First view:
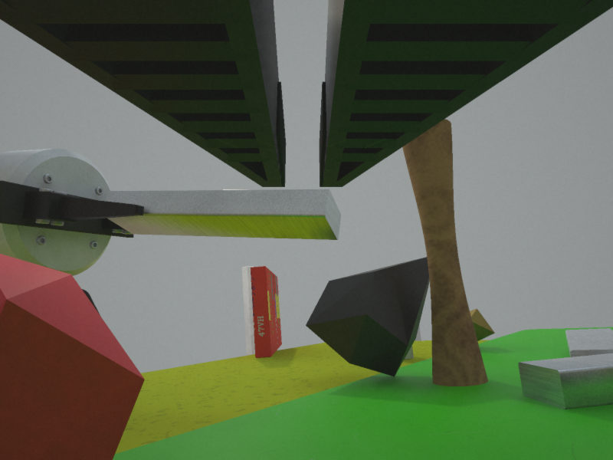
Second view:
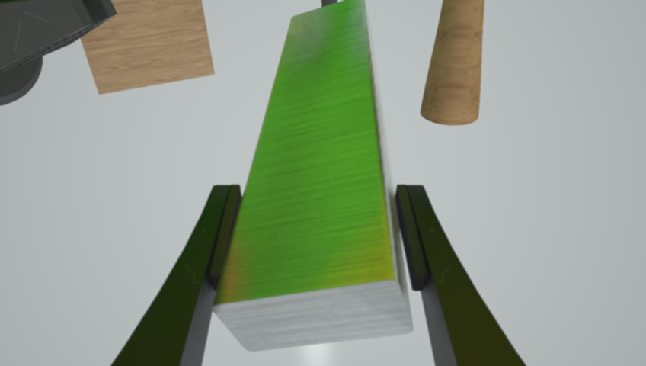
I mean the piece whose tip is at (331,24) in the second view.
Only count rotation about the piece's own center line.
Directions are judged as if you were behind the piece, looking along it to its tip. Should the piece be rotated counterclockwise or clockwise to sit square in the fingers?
Clockwise
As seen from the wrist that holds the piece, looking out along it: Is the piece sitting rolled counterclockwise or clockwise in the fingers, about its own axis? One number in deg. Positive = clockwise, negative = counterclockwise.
-18
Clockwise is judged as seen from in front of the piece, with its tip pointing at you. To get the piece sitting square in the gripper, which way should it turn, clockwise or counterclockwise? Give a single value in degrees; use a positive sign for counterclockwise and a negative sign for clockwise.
+18
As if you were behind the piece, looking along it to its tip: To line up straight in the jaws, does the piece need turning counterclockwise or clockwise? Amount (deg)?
18° clockwise
